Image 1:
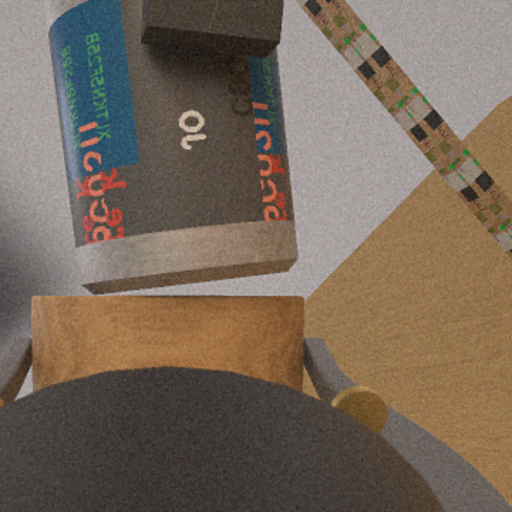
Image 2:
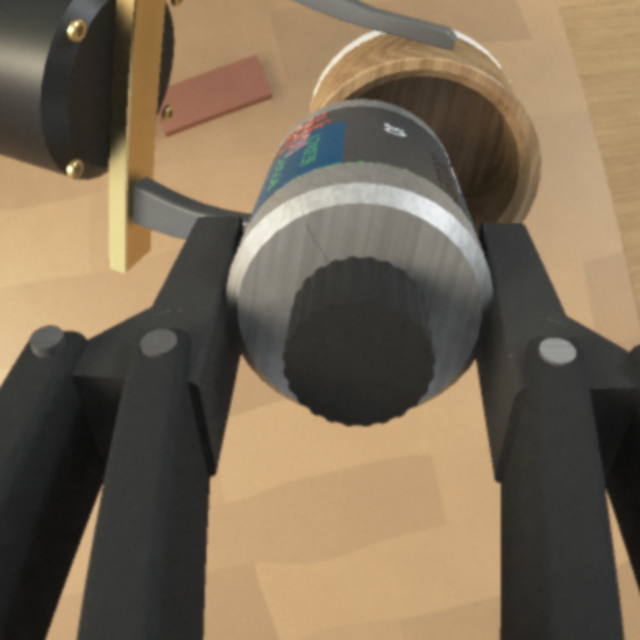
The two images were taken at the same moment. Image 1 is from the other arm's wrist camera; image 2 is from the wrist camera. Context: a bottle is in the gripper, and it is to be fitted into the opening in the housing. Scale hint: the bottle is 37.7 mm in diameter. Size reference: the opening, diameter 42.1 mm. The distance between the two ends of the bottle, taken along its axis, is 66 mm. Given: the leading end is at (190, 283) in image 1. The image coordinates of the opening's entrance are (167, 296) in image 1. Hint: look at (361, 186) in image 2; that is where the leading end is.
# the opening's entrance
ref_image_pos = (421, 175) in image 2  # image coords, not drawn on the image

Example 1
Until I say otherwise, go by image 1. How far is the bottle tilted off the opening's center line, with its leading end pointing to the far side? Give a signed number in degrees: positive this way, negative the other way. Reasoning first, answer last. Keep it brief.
Leading end at (190, 283)
30 mm back along its center line: (169, 107)
If it were straight, that would be at (190, 107)
The difference has a component of 0.8 px to the near side
At about 1.46 px/mm, that's 0.8 / 1.46 = 0.5 mm
Its tail end leans asin(0.5 / 30) = 1° that way, so its leading end points to the far side
Answer: 1
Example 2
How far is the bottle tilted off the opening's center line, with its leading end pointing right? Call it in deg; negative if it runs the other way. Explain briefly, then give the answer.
Leading end at (190, 283)
30 mm back along its center line: (169, 107)
If it were straight, that would be at (190, 107)
The difference has a component of 20.8 px left
At about 5.86 px/mm, that's 20.8 / 5.86 = 3.5 mm
Its tail end leans asin(3.5 / 30) = 7° that way, so its leading end points right
Answer: 7
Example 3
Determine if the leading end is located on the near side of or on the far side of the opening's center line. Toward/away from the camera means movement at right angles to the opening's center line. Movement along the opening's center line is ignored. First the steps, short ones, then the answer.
Image 1: leading end at (190, 283), opening at (167, 296)
Image 2: leading end at (361, 186), opening at (421, 175)
Let g be the gap along the axis, d the offset away from image 1's camera, and s the offset to the right in image 1
s ≈ 4.1 mm
In image 1 it looks 2.2 mm out along the axis: 1.0 g = 2.2
In image 2 it looks -12.6 mm across the axis (right is positive): 0.93 d - 0.36 s = -12.6
Solving: g = 2.2 mm, d = -12.0 mm
Answer: Near side
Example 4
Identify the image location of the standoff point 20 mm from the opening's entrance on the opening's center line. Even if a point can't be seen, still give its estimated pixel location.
(167, 189)
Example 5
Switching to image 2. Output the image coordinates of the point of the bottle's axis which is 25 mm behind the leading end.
(360, 233)
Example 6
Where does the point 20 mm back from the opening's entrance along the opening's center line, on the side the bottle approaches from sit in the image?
(428, 221)
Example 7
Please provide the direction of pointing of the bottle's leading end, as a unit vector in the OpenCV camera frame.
[0.00, -0.47, 0.88]
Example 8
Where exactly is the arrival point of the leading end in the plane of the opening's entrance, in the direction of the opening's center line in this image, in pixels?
(361, 181)
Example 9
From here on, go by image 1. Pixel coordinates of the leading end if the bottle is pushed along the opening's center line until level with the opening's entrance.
(190, 295)
